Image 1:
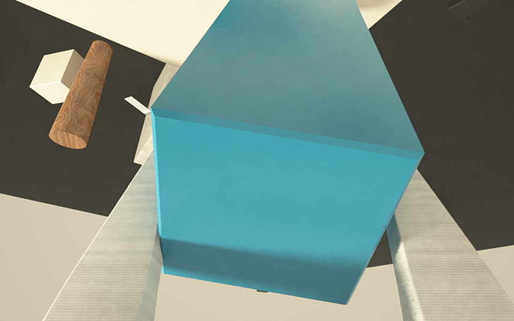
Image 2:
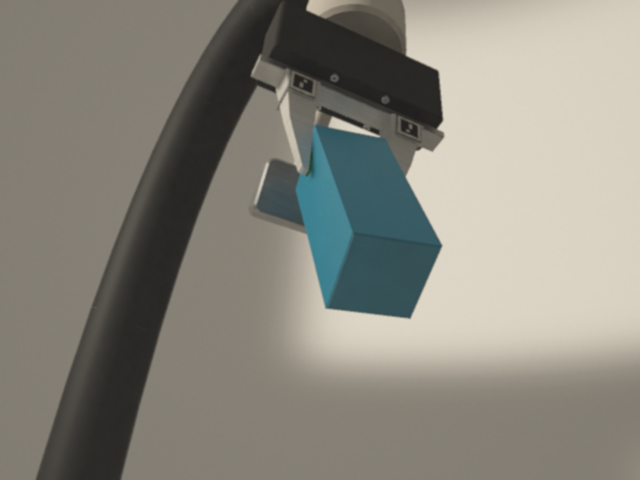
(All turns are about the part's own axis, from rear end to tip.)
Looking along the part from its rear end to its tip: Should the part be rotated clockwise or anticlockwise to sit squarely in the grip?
anticlockwise

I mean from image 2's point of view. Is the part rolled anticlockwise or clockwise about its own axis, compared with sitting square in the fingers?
anticlockwise
